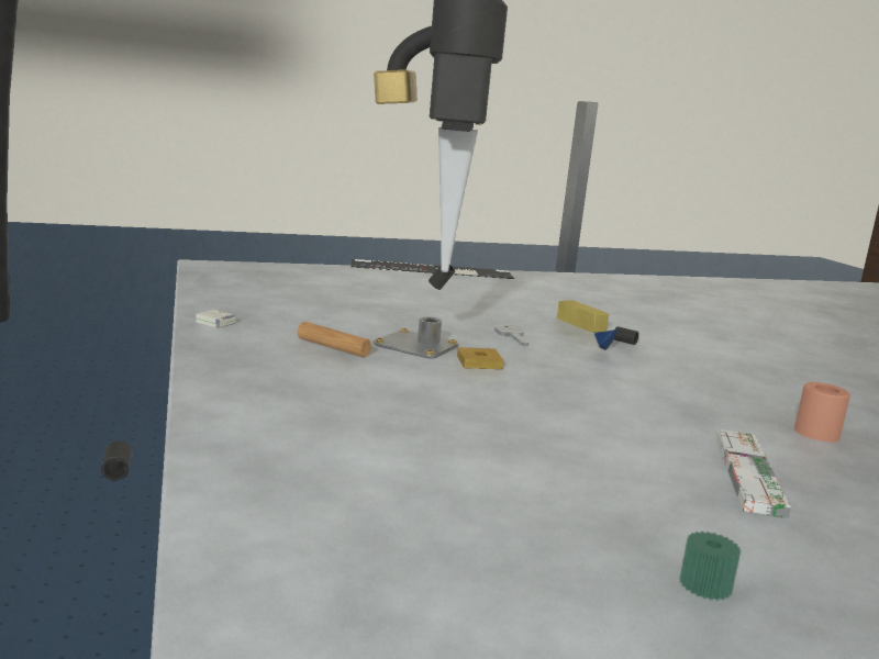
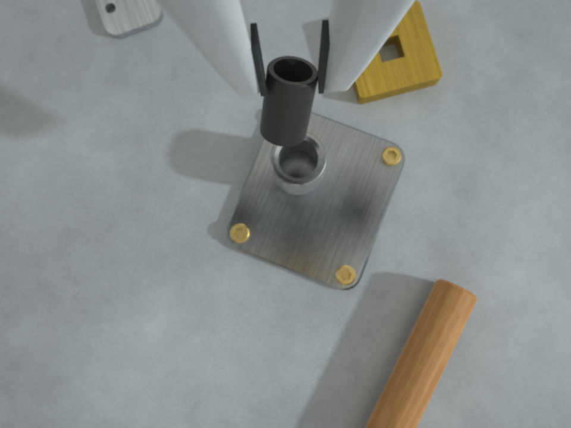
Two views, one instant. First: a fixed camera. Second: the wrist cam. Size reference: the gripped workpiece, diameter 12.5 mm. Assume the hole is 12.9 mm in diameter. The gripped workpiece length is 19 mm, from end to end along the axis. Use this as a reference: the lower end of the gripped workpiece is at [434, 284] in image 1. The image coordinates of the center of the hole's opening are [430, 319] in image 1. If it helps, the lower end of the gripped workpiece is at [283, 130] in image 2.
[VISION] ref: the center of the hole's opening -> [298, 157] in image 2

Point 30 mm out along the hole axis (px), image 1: [434, 283]
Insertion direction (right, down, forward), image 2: [0.03, 0.13, 0.99]
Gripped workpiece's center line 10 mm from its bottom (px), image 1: [442, 275]
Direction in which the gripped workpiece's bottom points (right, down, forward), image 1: [-0.59, 0.70, 0.40]
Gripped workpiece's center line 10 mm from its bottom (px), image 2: [288, 100]

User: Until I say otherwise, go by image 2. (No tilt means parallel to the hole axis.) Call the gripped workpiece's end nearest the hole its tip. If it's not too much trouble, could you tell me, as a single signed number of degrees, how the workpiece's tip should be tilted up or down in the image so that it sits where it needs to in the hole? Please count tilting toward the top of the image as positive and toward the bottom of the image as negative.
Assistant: +32.3°

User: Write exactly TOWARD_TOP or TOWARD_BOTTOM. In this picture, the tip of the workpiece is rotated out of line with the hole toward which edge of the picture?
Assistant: TOWARD_BOTTOM
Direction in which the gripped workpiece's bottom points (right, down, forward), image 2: [-0.13, 0.64, 0.76]
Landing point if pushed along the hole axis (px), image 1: [431, 318]
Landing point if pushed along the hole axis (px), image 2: [285, 156]

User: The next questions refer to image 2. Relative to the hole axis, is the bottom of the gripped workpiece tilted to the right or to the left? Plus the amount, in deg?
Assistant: 8.7° left

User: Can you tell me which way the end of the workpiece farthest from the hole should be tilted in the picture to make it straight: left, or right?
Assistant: Left

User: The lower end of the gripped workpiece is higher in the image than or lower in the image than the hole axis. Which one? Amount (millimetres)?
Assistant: 0 mm
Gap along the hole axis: 28 mm
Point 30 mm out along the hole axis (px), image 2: [298, 130]

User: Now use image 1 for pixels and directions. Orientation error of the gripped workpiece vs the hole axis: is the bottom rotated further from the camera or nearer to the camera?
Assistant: Further

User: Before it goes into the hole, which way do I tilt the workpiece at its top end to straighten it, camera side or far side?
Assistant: Far side
